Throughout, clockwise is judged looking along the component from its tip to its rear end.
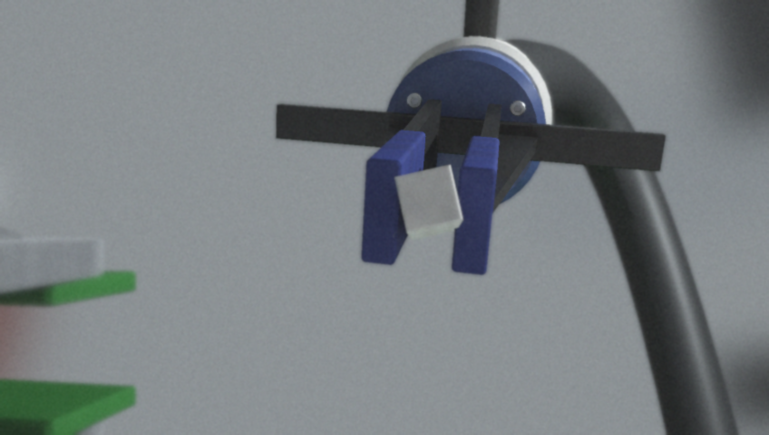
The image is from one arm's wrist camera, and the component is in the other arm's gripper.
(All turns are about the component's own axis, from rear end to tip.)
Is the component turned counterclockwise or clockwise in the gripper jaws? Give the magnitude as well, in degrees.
Counterclockwise, 19 degrees
